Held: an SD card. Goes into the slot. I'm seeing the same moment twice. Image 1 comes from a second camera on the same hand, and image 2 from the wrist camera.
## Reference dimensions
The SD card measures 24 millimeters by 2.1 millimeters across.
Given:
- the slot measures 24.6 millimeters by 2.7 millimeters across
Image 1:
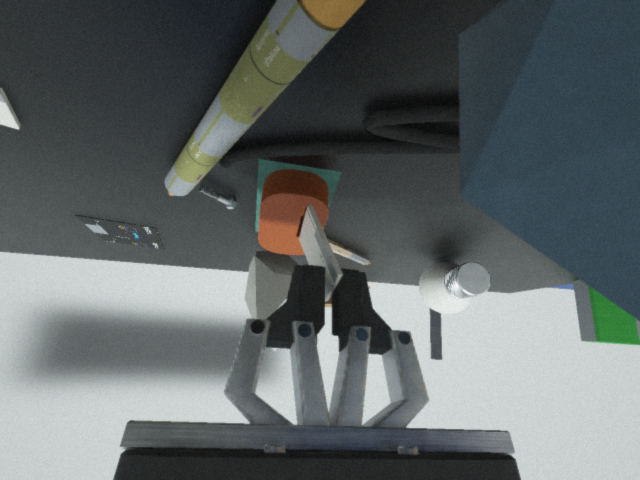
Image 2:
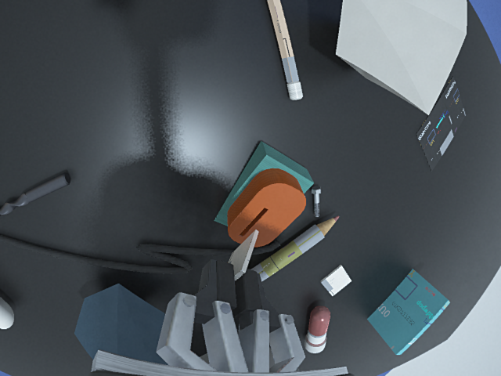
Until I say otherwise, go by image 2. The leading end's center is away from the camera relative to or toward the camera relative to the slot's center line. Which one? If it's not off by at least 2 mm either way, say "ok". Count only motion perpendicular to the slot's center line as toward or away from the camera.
away
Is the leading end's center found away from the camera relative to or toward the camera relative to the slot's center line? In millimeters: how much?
7.6 mm away
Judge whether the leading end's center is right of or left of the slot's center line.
left
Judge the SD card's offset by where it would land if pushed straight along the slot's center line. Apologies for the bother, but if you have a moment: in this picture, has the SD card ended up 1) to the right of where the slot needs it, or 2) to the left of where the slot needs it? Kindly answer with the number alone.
2
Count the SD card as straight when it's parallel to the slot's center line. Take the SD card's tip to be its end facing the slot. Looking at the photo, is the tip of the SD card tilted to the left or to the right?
To the right.
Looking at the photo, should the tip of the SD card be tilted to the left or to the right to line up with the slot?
To the left.
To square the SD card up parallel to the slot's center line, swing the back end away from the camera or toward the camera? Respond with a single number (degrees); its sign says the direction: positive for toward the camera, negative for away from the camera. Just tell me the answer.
-13
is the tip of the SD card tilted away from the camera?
yes
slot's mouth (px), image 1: x=302, y=223
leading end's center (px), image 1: x=305, y=222
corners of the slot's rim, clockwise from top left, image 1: x=303, y=206, x=310, y=207, x=301, y=237, x=296, y=236
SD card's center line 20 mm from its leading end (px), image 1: x=321, y=262
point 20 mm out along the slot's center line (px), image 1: x=300, y=260
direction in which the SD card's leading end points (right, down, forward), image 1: [-0.35, -0.81, 0.46]
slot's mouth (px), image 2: x=253, y=223
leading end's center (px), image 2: x=245, y=242
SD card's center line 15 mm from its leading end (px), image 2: x=238, y=259
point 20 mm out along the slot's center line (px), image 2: x=257, y=250
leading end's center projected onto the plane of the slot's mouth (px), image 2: x=243, y=233
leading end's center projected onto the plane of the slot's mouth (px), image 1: x=305, y=210
